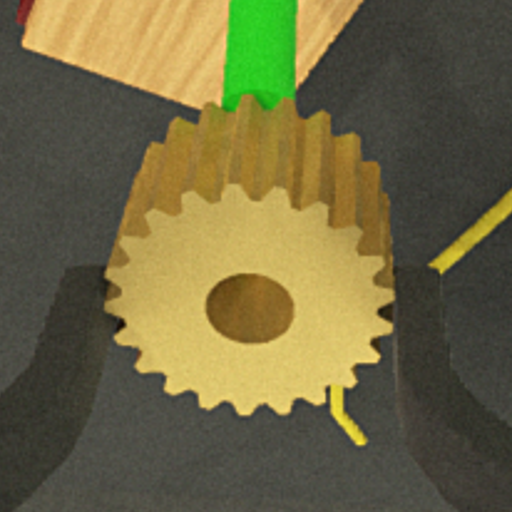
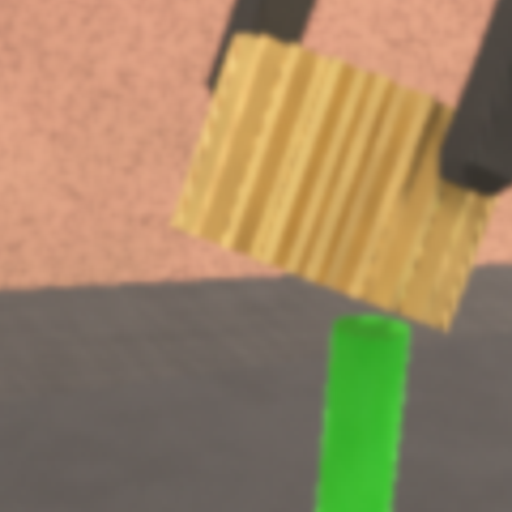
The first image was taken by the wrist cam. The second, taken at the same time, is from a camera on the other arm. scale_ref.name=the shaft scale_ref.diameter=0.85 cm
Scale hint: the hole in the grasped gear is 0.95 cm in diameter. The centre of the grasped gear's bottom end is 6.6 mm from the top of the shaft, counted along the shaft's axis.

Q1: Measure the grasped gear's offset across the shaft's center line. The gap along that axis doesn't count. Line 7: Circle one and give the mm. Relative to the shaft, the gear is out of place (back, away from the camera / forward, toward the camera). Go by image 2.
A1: Forward, toward the camera, 6.6 mm

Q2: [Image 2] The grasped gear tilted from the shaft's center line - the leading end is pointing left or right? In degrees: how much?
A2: 15.8 degrees left

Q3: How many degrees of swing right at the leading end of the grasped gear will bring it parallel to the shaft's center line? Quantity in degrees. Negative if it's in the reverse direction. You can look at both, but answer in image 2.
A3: +15.8

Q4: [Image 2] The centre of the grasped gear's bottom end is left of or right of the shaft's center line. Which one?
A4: left

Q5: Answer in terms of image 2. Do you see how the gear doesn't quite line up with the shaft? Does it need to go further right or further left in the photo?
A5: It needs to go further right.

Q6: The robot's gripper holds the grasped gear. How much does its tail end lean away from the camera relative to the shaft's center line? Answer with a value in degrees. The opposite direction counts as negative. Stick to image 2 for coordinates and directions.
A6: +15.3

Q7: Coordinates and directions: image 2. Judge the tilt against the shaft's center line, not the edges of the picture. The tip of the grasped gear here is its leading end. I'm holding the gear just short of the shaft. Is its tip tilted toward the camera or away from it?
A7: Toward the camera.
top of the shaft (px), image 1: (257, 115)
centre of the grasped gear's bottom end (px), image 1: (261, 211)
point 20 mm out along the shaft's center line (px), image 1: (249, 260)
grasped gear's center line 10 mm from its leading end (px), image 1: (255, 259)
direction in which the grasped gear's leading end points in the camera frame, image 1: [0.00, -0.62, 0.79]
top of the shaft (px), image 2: (371, 326)
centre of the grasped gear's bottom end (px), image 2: (309, 278)
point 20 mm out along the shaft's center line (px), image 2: (389, 136)
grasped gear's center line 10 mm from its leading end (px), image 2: (343, 183)
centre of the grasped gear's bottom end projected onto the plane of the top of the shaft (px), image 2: (304, 340)
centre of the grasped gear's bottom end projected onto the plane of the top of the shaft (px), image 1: (263, 167)

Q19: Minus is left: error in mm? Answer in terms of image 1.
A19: 1.0 mm

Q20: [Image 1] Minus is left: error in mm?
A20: 1.0 mm
